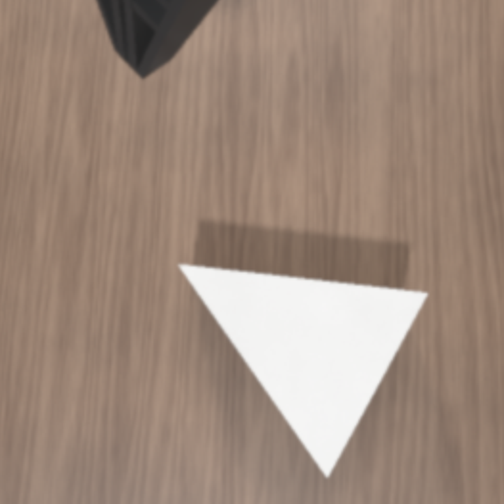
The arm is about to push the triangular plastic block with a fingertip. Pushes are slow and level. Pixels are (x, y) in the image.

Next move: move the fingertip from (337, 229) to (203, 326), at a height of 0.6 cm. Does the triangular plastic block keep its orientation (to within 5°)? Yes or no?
No
